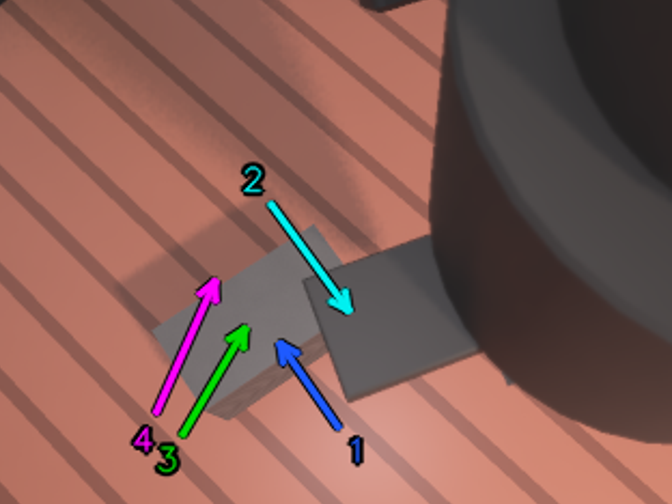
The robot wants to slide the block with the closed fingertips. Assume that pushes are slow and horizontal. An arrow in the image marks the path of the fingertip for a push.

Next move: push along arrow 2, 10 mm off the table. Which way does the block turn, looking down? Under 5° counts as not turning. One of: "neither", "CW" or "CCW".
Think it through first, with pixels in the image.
The push goes from (271, 204) to (348, 310).
In the image, it goes mostly down.
The center of mass is at (269, 325). Projected to the push's height, it's at (273, 330).
The push's line passes right of the center of mass.
Pushing down, right of the center of mass, turns it clockwise.
Answer: CW
